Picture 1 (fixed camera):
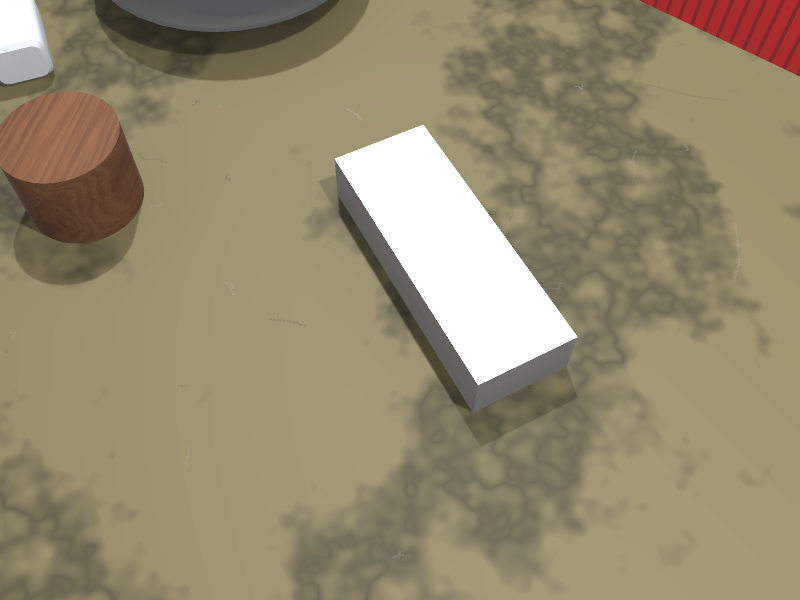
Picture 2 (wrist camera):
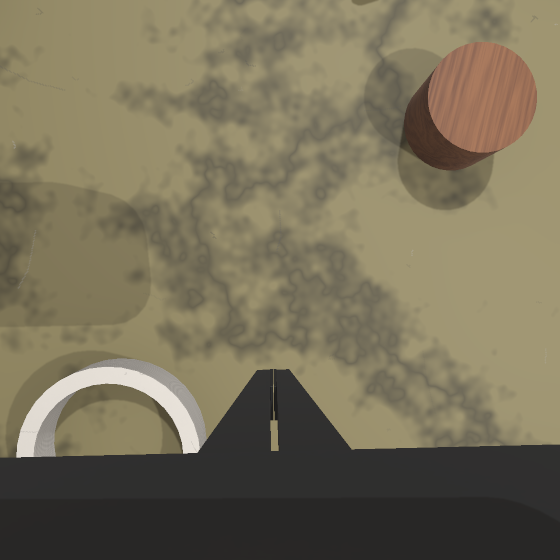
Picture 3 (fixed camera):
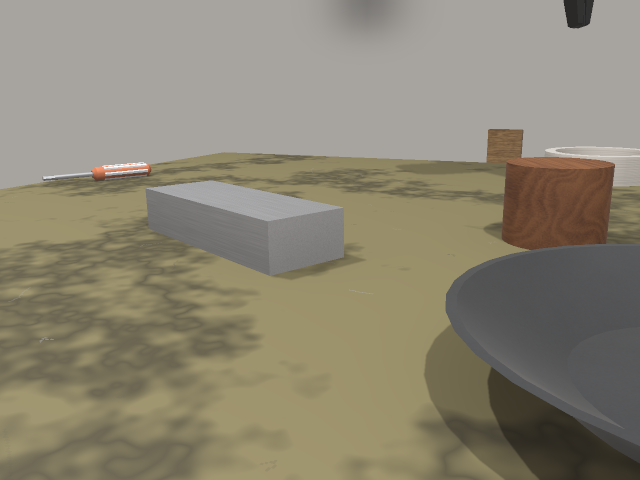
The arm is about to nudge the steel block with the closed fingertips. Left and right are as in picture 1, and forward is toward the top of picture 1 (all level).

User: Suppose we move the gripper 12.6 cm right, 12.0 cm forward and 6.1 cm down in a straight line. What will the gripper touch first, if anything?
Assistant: Nothing
